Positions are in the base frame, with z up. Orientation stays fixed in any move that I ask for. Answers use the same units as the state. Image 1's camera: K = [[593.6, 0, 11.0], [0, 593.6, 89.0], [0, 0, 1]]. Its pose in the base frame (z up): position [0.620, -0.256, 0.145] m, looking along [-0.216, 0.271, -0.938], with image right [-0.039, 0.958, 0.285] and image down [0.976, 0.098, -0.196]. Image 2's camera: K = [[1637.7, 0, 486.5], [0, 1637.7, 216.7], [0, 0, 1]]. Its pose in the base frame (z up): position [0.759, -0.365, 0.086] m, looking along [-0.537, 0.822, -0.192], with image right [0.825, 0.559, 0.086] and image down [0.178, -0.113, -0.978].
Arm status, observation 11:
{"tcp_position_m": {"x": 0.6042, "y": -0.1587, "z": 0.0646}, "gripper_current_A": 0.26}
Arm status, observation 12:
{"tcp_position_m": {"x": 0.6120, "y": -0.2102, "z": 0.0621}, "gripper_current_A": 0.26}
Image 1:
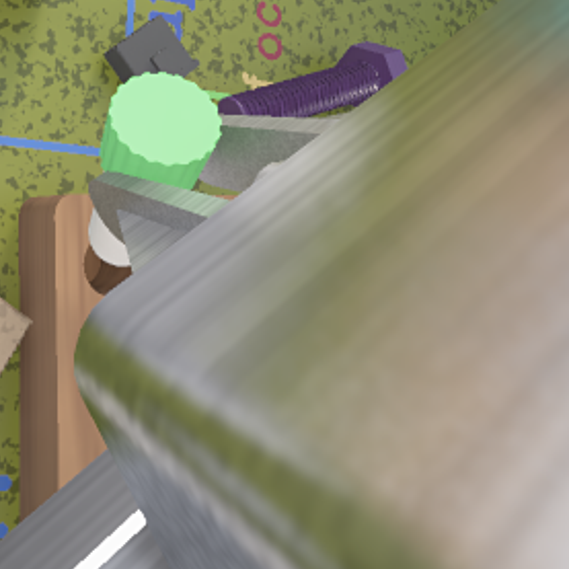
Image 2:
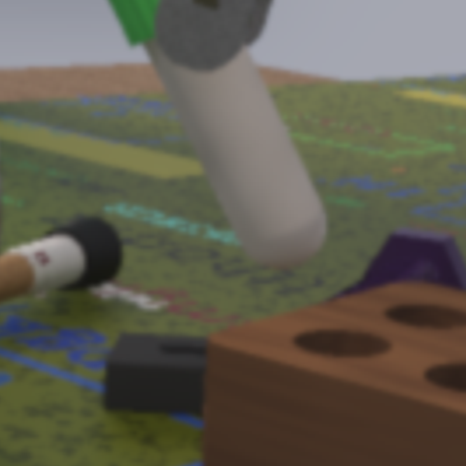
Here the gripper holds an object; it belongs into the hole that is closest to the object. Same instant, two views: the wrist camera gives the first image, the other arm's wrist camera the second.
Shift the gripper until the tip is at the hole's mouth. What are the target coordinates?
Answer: {"x": 0.6165, "y": -0.2057, "z": 0.0515}
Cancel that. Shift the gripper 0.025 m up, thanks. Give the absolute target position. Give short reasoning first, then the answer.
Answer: Now at {"x": 0.6120, "y": -0.2102, "z": 0.0621}
Move by {"x": 0.0000, "y": 0.0000, "z": 0.0250}
x: 0.6120 + 0.0000 = 0.6120
y: -0.2102 + 0.0000 = -0.2102
z: 0.0621 + 0.0250 = 0.0871
So: {"x": 0.6120, "y": -0.2102, "z": 0.0871}
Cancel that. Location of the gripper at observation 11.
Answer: {"x": 0.6042, "y": -0.1587, "z": 0.0646}
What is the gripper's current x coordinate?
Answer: 0.6120
